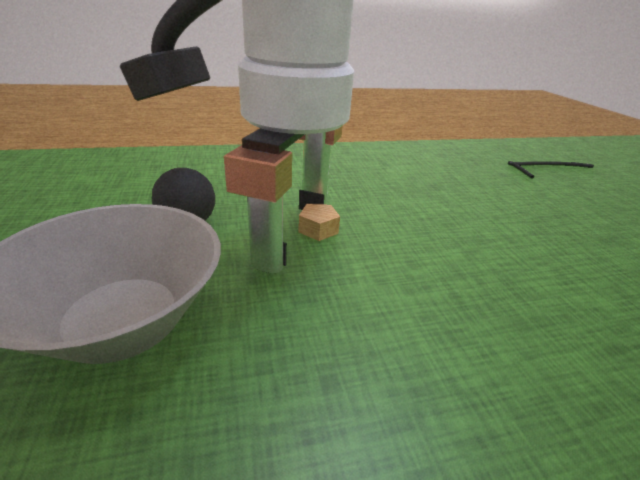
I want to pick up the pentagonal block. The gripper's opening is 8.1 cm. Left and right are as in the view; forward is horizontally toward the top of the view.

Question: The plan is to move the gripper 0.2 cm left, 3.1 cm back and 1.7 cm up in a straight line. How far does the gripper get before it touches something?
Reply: About 0.6 cm
